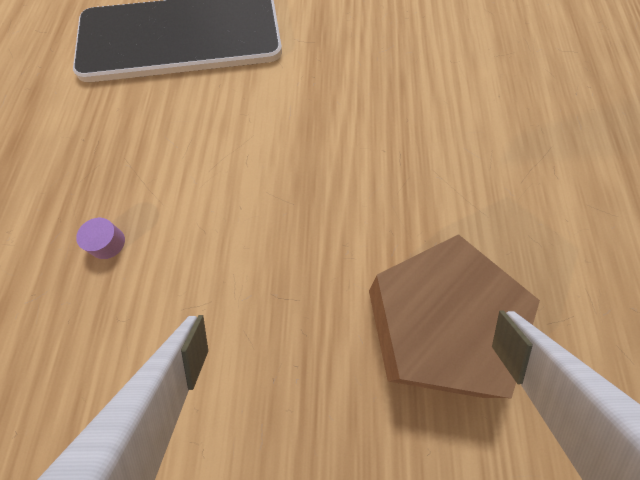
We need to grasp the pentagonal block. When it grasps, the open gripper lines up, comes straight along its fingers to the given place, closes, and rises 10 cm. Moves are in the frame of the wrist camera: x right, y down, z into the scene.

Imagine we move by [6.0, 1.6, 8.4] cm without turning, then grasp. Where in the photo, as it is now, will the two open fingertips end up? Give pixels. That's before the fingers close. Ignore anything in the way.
[377, 322] and [535, 320]

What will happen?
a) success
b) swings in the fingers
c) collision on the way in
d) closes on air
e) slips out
a
